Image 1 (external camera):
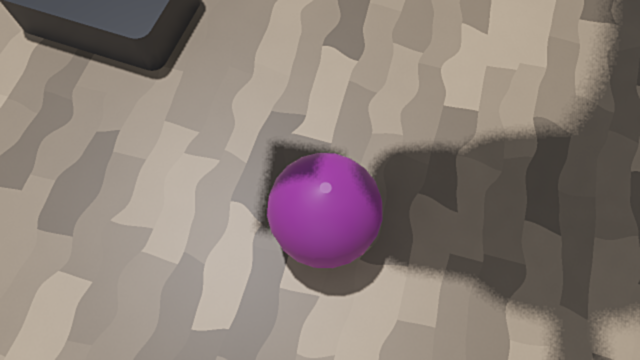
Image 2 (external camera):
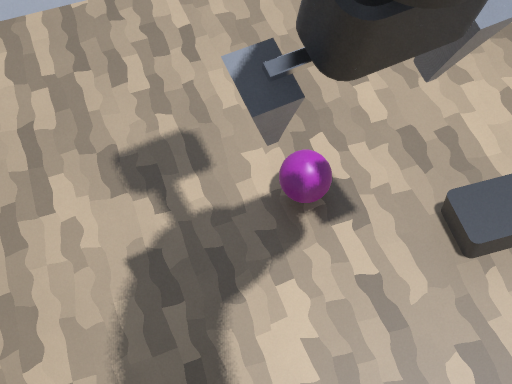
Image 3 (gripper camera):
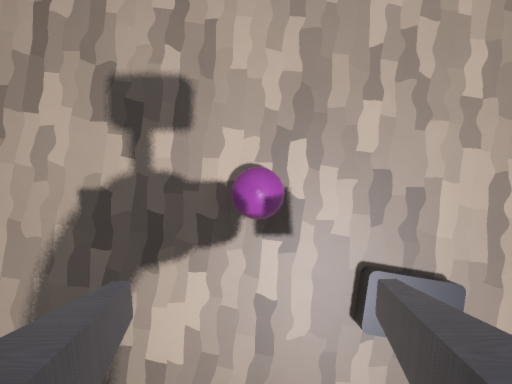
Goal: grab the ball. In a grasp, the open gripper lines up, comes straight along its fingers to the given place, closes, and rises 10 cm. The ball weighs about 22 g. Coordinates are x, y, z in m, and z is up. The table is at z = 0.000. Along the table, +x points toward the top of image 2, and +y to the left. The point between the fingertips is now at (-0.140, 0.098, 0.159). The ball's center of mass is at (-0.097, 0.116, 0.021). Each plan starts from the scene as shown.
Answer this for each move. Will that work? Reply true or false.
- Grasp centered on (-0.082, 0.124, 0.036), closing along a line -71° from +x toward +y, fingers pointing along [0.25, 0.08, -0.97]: false
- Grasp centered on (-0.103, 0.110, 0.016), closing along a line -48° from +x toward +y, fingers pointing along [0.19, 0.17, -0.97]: true
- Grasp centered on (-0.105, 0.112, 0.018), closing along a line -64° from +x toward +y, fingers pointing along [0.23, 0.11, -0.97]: true
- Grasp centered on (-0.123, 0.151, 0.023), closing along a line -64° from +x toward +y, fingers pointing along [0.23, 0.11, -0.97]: false
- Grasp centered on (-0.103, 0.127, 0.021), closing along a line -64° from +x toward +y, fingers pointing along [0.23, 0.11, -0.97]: true
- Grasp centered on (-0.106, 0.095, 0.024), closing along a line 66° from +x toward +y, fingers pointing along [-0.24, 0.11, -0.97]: true
